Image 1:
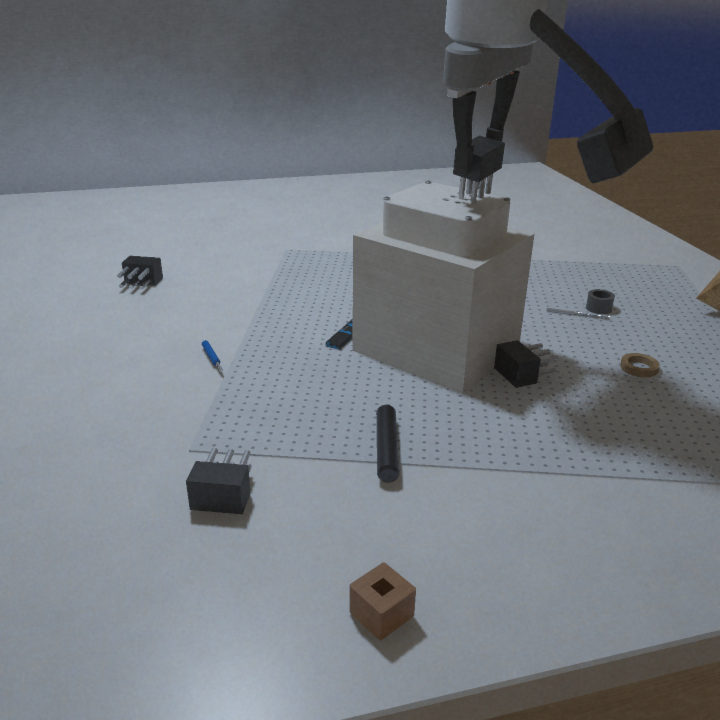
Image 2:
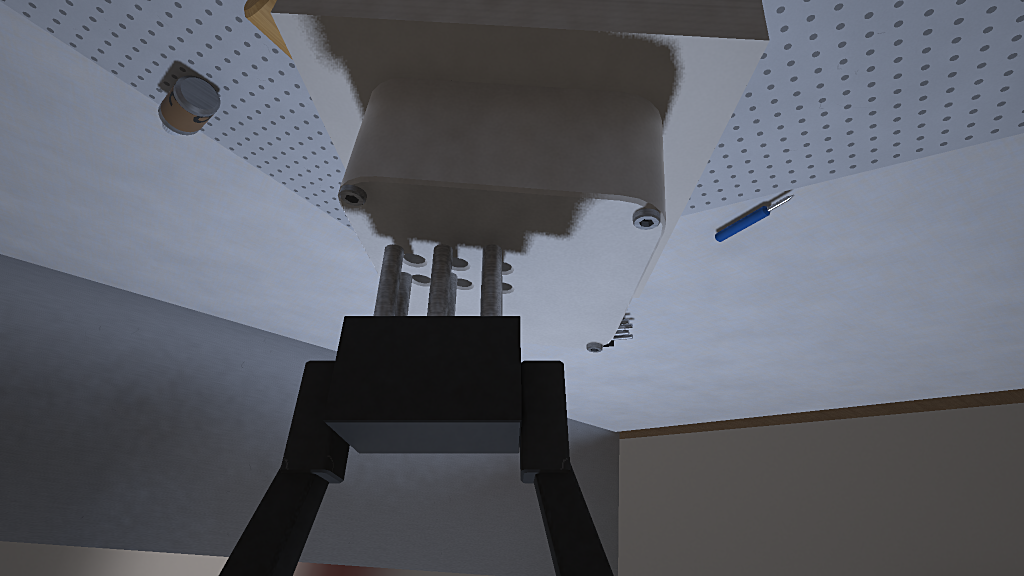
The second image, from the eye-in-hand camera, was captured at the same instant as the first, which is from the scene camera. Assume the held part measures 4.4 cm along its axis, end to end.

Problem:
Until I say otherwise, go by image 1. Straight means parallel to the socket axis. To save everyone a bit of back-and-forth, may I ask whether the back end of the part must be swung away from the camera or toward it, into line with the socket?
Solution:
Away
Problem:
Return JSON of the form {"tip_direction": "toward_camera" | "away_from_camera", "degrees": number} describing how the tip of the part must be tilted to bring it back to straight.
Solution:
{"tip_direction": "toward_camera", "degrees": 8}
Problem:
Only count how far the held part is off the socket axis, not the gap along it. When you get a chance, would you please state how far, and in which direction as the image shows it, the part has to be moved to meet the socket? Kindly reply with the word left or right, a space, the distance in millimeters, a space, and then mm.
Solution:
left 12.5 mm
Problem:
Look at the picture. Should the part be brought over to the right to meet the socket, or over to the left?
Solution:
left
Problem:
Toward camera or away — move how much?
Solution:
5.5 mm away from the camera.
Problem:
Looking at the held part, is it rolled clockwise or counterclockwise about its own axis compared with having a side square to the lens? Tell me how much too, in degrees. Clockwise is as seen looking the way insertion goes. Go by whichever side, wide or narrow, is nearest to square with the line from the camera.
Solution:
29° clockwise
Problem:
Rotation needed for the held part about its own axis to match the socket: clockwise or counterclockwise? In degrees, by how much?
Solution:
1° counterclockwise
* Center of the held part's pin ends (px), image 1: (474, 195)
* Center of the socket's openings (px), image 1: (459, 197)
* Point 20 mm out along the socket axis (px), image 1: (461, 174)
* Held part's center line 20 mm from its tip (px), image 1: (477, 173)
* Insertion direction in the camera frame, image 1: [-0.01, 0.87, 0.50]
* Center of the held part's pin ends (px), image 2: (446, 263)
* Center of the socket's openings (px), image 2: (459, 274)
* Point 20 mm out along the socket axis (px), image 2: (447, 340)
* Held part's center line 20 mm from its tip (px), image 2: (440, 334)
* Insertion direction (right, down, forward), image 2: [0.11, -0.89, 0.45]
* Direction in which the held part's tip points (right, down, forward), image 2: [0.00, -0.85, 0.53]
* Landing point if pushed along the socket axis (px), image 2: (448, 249)
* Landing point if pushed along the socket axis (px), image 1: (474, 200)
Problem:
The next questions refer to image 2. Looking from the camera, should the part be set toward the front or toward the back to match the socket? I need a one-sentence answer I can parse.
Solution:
It should be set toward the back.
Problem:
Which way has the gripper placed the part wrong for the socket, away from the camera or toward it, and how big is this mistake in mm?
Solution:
Toward the camera, 13.0 mm.
